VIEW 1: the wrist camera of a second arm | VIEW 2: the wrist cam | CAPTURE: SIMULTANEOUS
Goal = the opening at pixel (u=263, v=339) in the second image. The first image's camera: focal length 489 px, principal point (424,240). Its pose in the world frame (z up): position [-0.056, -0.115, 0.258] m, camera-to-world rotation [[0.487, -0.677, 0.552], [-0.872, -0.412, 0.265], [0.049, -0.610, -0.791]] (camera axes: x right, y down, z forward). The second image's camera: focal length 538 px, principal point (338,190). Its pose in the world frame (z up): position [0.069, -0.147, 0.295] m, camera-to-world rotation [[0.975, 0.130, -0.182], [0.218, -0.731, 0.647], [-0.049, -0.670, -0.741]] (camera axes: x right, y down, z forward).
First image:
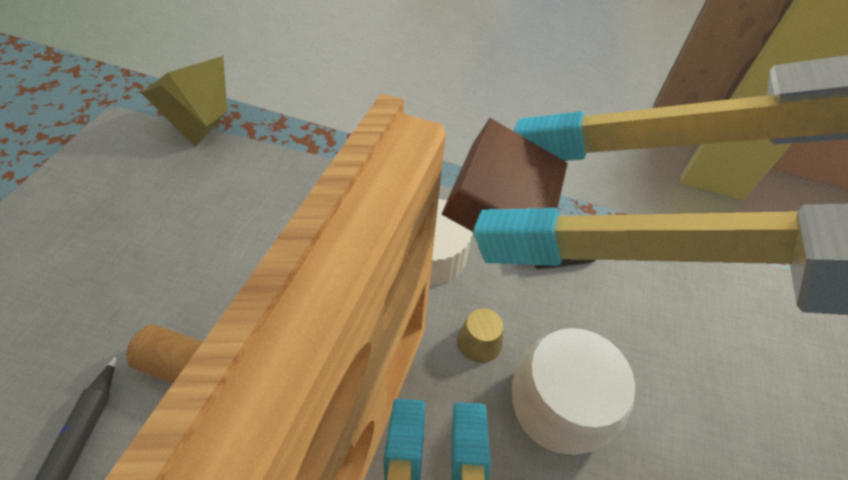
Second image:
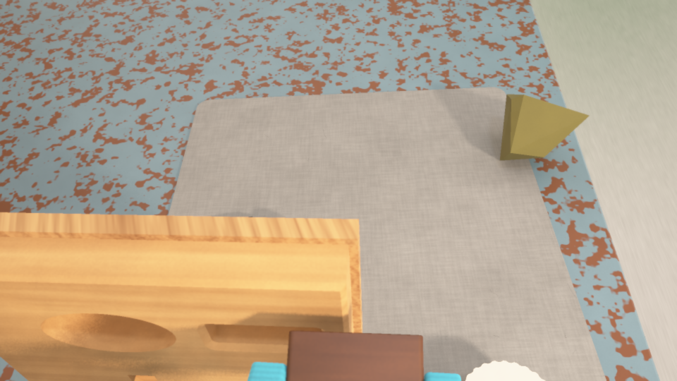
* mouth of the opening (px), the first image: (410,263)
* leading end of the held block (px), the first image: (466,164)
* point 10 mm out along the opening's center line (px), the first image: (440,273)
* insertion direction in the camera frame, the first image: [-0.94, -0.30, 0.18]
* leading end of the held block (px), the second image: (355,336)
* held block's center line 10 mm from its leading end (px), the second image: (354,372)
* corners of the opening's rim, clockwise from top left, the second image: (201,326), (320,330), (323,352), (211,347)
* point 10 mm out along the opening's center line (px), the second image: (258,369)
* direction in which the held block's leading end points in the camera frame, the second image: [0.04, -0.92, 0.39]
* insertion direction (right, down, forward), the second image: [0.06, -0.74, 0.67]
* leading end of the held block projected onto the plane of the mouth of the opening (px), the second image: (356,315)
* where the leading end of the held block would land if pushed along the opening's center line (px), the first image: (446,158)

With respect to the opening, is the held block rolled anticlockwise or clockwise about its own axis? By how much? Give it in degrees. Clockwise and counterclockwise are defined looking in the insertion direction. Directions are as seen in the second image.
3° clockwise

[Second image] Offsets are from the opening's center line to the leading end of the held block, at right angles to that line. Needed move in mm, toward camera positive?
-21.7 mm

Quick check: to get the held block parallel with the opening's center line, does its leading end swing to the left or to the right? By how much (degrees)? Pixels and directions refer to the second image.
3° right

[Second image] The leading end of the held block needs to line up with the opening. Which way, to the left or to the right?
left

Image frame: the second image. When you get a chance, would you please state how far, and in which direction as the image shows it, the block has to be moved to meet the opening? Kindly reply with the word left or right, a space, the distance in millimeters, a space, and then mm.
left 27.6 mm

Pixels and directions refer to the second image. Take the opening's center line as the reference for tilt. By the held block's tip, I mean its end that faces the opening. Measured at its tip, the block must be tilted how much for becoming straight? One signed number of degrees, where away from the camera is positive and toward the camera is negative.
+19°

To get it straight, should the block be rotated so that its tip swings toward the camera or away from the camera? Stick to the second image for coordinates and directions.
Away from the camera

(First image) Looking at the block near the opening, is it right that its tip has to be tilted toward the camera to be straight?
No

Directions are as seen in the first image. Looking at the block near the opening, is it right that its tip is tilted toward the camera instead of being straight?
Yes

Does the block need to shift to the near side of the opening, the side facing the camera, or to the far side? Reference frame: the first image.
near

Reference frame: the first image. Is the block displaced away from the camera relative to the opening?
Yes
